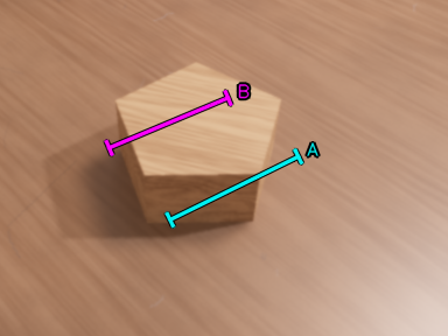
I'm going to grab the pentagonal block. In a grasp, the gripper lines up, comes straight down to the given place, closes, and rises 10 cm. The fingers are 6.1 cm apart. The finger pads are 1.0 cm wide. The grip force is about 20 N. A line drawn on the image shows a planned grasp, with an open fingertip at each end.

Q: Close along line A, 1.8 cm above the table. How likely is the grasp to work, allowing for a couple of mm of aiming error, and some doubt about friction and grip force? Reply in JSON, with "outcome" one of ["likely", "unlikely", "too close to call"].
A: {"outcome": "unlikely"}
